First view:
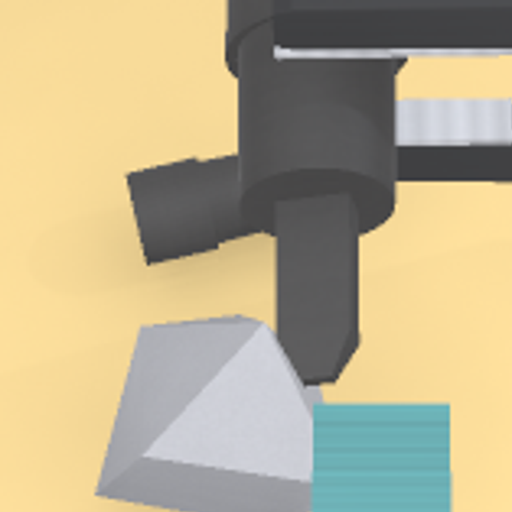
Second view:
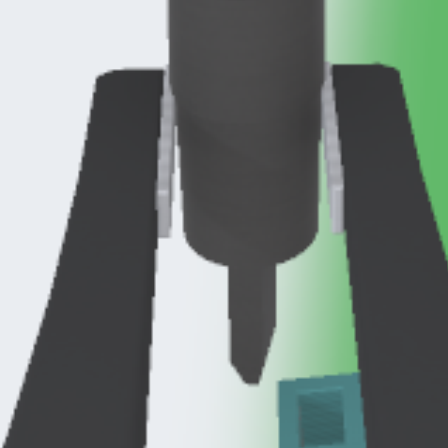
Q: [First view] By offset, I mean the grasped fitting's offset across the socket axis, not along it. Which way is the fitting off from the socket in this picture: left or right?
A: left

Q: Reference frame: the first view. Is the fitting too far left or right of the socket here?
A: left

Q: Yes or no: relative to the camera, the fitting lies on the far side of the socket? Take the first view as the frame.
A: No

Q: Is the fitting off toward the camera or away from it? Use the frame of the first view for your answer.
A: toward

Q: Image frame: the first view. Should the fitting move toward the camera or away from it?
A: away

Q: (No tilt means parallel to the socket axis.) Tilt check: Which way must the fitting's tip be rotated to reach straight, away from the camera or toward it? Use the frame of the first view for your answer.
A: The tip must be rotated 5° away from the camera.
